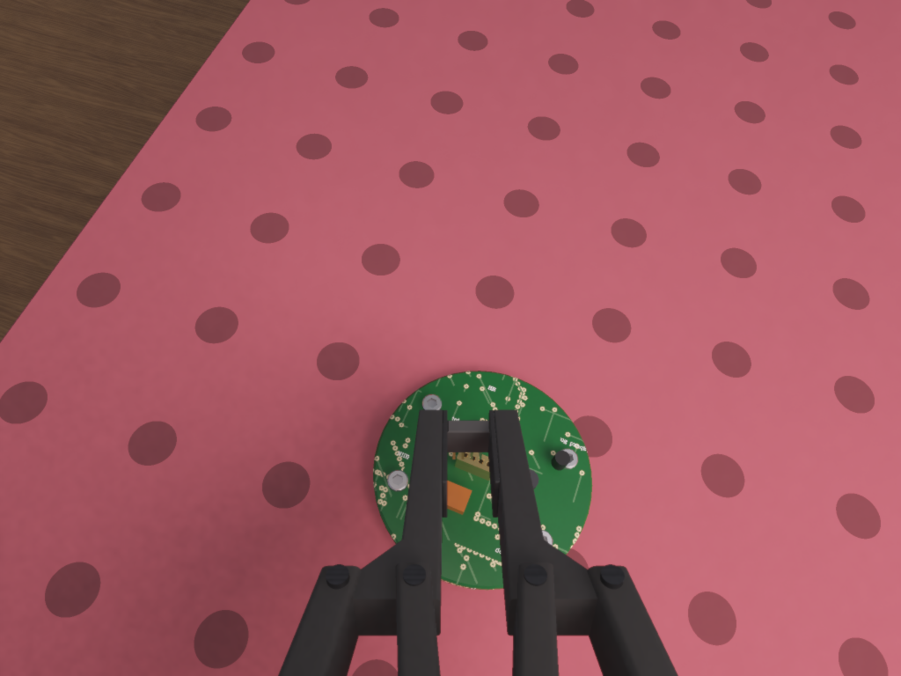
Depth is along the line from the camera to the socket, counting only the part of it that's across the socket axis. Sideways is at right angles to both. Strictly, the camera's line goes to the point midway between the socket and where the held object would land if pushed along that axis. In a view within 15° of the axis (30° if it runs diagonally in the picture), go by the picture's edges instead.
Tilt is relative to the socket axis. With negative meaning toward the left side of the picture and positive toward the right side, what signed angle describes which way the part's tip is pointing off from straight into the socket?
+7°
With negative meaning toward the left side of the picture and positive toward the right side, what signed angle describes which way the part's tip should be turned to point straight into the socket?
-7°
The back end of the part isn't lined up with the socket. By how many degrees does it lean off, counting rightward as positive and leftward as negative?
-7°
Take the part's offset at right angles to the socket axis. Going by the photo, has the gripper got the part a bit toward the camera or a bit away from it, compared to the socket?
A bit toward the camera, 3.5 mm.
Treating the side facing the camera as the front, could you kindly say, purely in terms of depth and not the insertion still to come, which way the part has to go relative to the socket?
Toward the back
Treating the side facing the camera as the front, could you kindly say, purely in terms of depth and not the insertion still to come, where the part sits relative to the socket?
In front of it
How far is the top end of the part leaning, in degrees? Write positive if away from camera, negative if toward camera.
+5°
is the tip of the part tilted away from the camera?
no
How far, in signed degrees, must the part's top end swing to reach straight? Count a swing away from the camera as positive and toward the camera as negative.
-5°
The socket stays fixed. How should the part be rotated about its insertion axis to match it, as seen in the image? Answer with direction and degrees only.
clockwise 21 degrees
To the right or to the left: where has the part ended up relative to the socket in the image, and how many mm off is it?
To the left, 3.0 mm
